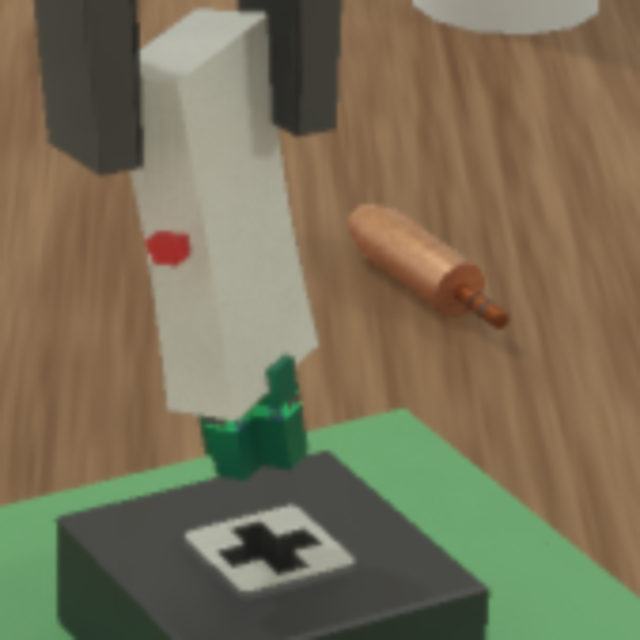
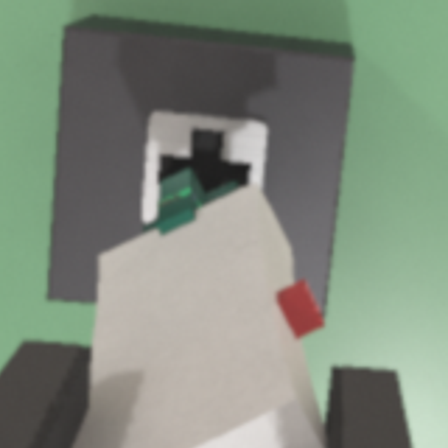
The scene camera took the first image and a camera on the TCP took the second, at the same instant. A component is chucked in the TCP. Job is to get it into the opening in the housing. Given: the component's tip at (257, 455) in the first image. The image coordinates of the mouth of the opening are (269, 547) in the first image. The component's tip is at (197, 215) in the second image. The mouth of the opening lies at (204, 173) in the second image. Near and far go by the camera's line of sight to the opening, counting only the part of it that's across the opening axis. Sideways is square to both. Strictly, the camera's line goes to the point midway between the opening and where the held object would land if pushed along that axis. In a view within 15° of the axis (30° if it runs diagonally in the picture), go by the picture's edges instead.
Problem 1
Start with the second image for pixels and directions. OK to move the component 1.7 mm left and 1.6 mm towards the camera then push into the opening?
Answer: No. Swing the component's back end 10° left, pivoting on its tip. Roll it 30° clockwise, as seen from its back end. Then make that move, and push it straight in.

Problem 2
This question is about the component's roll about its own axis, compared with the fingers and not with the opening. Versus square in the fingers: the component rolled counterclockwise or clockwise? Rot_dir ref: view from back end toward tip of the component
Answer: Counterclockwise
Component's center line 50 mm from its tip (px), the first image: (200, 120)
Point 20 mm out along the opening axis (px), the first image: (272, 421)
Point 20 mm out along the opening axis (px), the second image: (184, 213)
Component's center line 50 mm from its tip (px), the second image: (199, 431)
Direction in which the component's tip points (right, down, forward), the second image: [-0.20, -0.26, 0.94]
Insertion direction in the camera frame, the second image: [-0.07, -0.18, 0.98]
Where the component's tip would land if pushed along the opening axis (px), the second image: (210, 187)
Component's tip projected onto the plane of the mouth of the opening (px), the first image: (255, 542)
